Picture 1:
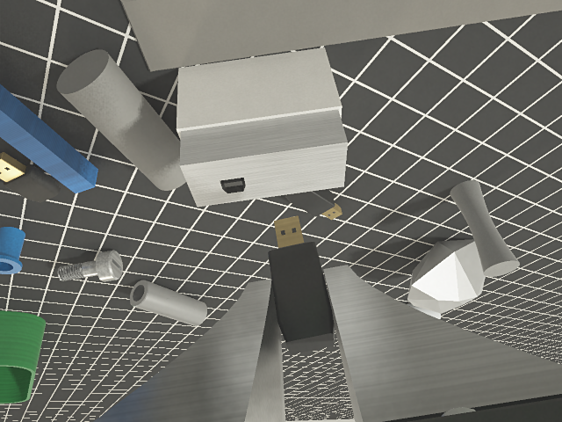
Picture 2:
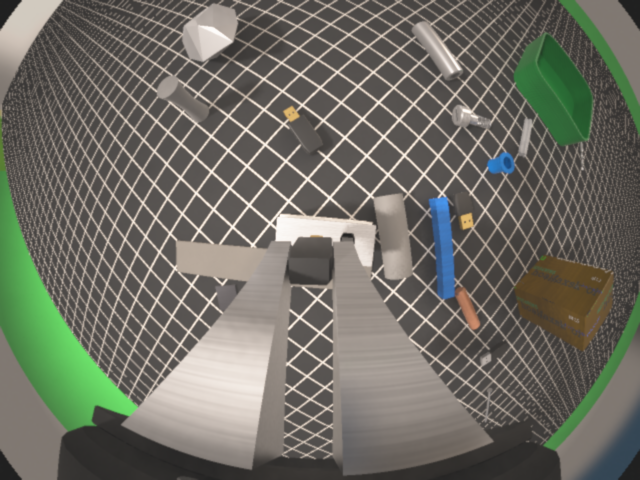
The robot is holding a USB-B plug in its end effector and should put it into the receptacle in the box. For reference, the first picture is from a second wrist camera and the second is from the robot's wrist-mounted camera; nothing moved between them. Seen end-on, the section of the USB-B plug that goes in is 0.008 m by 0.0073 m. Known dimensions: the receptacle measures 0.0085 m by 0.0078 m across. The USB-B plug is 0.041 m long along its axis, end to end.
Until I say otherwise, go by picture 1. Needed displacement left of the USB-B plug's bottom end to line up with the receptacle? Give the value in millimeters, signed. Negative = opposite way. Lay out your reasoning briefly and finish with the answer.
Tip at (287, 224), receptacle at (233, 185)
Gap along the axis ≈ 19.9 mm
Pushed straight in, it lands at (280, 178)
Its miss has a component of 47.6 px right
Scale that way ≈ 2.81 px/mm
Offset = 47.6 / 2.81 = 16.9 mm
Answer: 16.9
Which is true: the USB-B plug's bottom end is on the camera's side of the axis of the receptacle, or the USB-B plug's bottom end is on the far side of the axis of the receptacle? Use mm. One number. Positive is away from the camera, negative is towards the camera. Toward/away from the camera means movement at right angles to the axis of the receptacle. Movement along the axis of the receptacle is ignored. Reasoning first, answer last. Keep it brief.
Tip at (287, 224), receptacle at (233, 185)
Gap along the axis ≈ 19.9 mm
Pushed straight in, it lands at (280, 178)
Its miss has a component of 3.0 px towards the camera
Scale that way ≈ 1.79 px/mm
Offset = 3.0 / 1.79 = 1.7 mm
Answer: -1.7
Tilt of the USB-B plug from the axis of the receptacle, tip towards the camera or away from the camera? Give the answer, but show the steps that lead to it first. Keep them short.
If it were straight, the USB-B plug would be seen about 57° from end-on
It's seen about 51° from end-on
Its rear end leans 57 - 51 = 6° towards the camera, so its tip points away from the camera
Answer: Away
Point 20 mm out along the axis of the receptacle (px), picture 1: (236, 233)
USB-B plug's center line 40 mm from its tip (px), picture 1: (309, 339)
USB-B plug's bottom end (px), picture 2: (316, 242)
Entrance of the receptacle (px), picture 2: (347, 239)
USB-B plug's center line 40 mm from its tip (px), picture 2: (309, 270)
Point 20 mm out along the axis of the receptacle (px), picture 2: (352, 244)
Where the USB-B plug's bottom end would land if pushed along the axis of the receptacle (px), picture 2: (317, 238)
